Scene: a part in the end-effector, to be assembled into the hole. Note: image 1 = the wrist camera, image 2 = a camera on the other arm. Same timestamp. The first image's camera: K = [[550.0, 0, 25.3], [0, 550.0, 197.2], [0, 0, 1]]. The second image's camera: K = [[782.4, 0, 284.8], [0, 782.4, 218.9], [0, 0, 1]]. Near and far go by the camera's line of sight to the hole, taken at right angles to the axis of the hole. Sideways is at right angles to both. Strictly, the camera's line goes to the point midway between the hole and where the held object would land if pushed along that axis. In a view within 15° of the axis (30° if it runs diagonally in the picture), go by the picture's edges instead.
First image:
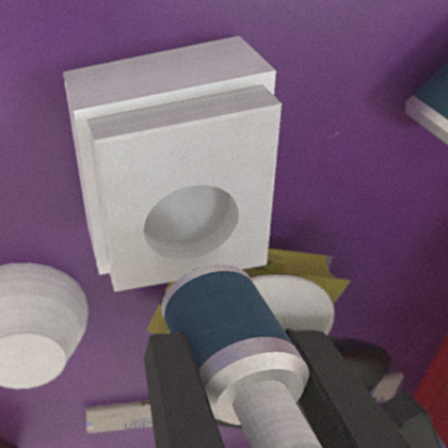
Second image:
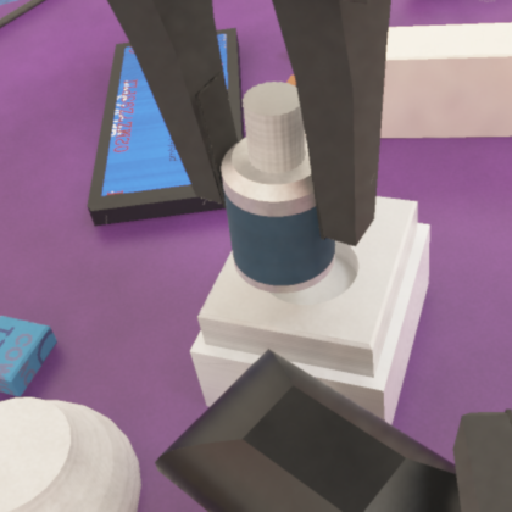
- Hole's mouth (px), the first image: x=190, y=224
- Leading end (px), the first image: x=203, y=292
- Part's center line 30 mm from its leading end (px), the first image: x=267, y=412
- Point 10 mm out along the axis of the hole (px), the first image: x=205, y=253
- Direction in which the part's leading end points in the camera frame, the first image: [-0.11, -0.56, 0.82]
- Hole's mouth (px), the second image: x=309, y=267
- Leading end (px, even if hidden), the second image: x=284, y=262
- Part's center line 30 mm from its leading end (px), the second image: x=276, y=142
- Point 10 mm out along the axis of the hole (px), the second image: x=304, y=234
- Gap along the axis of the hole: 1.17 cm
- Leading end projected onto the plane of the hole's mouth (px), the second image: x=291, y=301
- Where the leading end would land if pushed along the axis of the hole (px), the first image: x=187, y=257
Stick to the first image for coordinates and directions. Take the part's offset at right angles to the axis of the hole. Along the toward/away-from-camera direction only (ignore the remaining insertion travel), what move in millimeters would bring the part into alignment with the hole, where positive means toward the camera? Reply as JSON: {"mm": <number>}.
{"mm": 9.6}
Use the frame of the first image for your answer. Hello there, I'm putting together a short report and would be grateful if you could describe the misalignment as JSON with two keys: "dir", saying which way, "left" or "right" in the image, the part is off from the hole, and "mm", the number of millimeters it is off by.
{"dir": "left", "mm": 3.8}
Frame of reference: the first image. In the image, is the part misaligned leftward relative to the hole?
Yes
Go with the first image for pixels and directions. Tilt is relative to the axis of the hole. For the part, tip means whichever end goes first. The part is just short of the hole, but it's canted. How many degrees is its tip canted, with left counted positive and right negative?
+3°
